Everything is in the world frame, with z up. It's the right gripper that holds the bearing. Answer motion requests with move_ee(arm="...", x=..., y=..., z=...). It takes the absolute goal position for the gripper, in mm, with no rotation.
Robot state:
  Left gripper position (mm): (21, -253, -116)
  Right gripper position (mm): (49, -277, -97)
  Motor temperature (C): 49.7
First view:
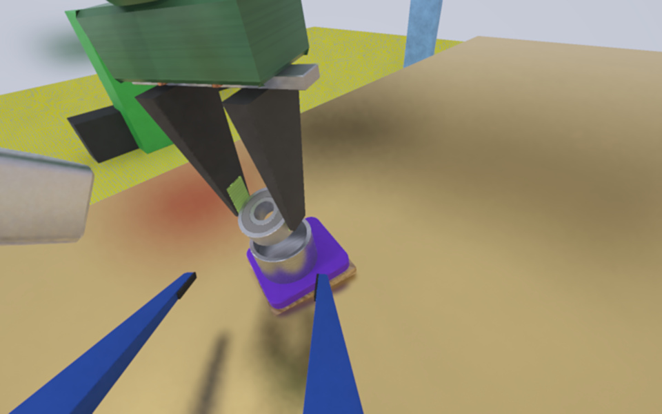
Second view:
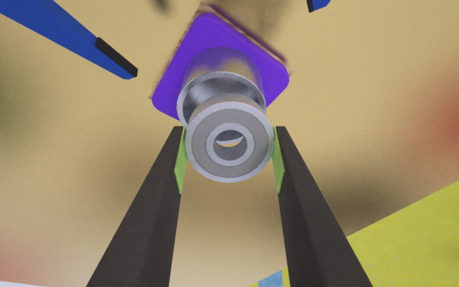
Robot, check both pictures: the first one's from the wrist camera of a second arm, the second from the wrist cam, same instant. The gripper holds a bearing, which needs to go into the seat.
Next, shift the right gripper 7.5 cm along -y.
move_ee(arm="right", x=49, y=-352, z=-97)
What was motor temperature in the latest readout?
49.7 C
